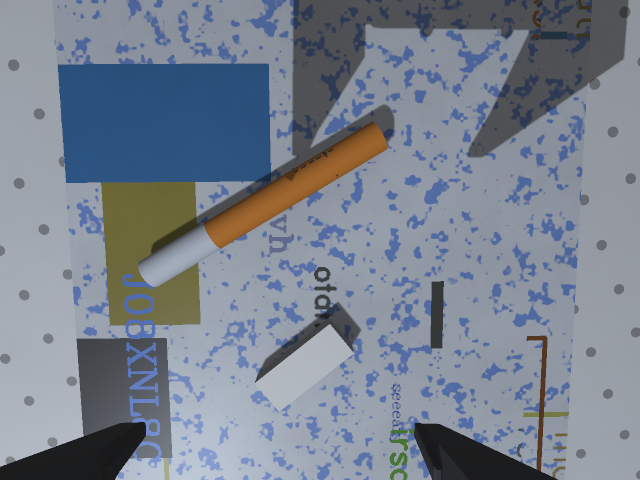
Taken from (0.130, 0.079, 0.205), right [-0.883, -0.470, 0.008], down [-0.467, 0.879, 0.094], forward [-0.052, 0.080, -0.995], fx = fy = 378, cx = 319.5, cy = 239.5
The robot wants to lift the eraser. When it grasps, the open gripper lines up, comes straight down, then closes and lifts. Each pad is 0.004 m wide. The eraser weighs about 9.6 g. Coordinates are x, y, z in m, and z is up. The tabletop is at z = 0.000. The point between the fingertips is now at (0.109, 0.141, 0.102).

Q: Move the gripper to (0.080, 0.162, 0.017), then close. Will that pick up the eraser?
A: No.

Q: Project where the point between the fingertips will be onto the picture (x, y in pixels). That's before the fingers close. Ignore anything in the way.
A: (327, 388)
